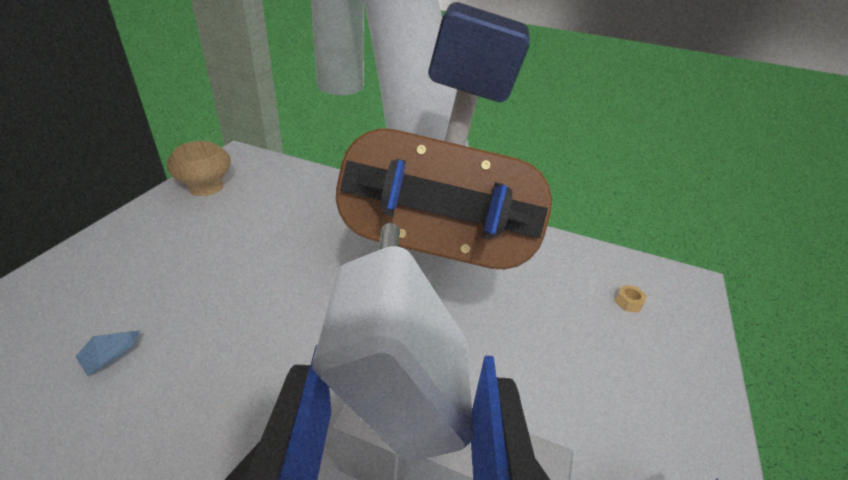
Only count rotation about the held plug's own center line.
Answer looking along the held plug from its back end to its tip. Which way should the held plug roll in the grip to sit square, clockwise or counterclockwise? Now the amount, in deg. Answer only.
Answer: Clockwise, 31 degrees

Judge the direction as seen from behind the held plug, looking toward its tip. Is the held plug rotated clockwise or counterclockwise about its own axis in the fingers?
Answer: Counterclockwise

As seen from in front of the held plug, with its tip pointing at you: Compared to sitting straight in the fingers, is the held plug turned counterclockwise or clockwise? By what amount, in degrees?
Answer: Clockwise, 31 degrees

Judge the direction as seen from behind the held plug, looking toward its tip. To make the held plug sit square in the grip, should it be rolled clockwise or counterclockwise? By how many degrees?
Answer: Clockwise, 31 degrees
